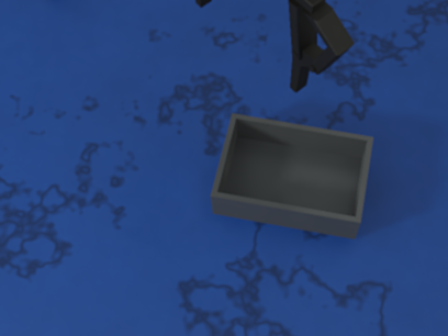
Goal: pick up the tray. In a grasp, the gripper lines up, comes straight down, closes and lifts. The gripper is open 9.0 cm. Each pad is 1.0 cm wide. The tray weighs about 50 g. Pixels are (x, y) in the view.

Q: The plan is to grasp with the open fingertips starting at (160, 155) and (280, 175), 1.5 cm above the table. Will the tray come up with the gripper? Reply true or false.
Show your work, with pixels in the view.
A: Way in: clear.
The fingers overlap it by 1.2 cm from their tips.
Width at the pads: 0.3 cm
Once gripped, the pads press on it head-on.
Weight: about 50 g
Center of mass: (292, 178), 5.1 cm horizontally from the middle of where it's gripped
The pads can hold that.
Answer: true
